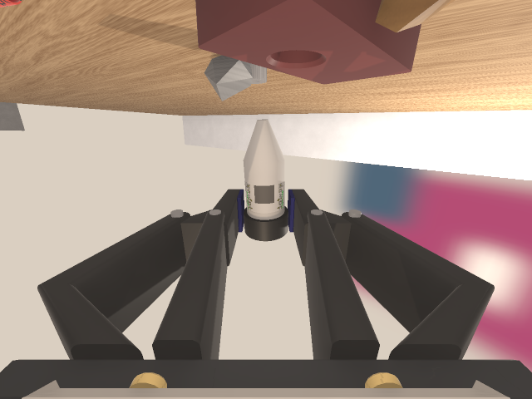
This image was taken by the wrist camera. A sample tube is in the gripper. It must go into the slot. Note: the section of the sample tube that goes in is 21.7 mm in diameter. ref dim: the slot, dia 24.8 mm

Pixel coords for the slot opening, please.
(295,60)

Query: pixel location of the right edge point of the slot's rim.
(321,60)

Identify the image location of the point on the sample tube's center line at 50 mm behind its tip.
(265,211)

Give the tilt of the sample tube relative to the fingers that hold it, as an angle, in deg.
93°

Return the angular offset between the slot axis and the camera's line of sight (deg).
75°

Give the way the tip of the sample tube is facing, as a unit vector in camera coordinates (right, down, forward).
[-0.03, -0.92, -0.40]

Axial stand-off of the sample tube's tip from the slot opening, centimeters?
2.77 cm

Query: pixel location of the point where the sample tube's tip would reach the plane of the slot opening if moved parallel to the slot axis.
(264,53)

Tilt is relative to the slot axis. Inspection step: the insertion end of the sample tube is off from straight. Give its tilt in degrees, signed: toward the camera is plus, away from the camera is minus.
5°

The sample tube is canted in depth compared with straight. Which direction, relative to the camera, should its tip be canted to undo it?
Away from the camera

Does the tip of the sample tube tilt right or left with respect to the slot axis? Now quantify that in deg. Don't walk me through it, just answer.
left, 3°

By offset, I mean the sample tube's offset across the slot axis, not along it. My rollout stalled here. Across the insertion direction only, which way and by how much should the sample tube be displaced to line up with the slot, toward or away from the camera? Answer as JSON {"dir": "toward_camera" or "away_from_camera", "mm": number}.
{"dir": "away_from_camera", "mm": 9.1}

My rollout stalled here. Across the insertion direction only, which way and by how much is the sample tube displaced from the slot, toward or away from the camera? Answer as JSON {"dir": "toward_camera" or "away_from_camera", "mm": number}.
{"dir": "toward_camera", "mm": 9.1}

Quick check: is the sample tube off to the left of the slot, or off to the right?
It's off to the left.

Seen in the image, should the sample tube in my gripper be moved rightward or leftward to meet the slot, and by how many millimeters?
Rightward, 14.8 mm
